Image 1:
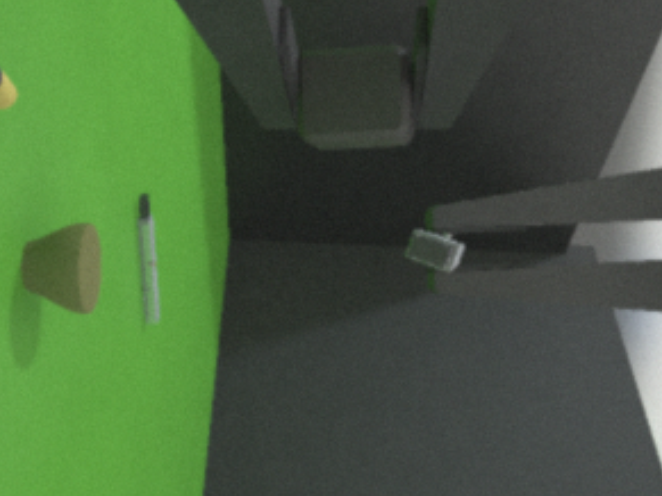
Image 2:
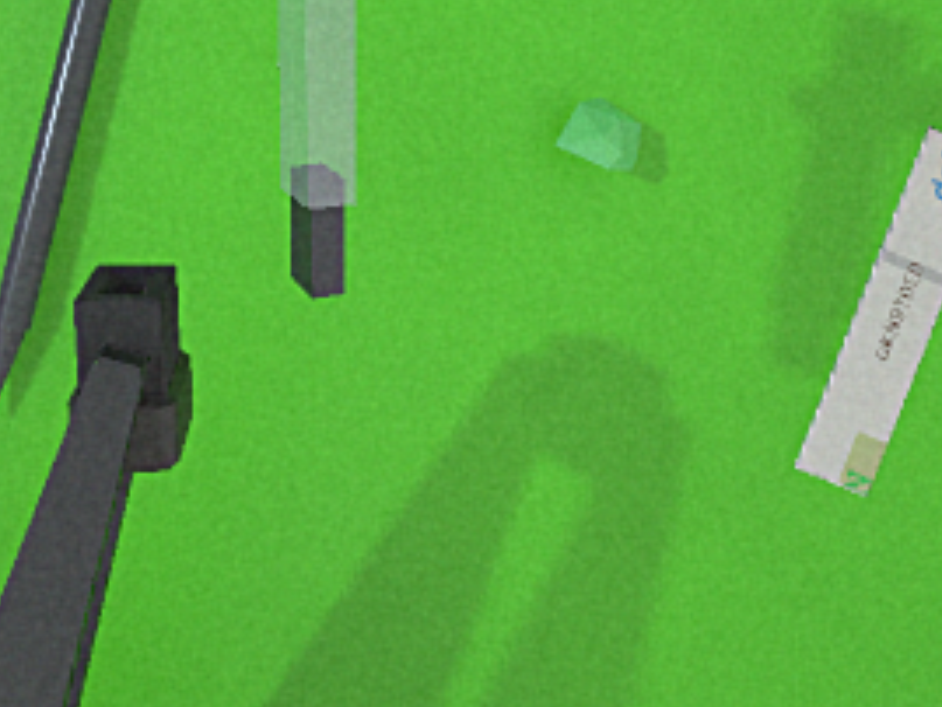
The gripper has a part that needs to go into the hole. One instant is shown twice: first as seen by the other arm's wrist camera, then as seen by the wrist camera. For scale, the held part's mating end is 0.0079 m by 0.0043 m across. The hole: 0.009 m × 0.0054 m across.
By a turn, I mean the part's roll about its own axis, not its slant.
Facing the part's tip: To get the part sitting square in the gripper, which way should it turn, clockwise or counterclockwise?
Counterclockwise

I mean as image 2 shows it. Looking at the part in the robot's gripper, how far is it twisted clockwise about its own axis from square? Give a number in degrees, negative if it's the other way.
-22
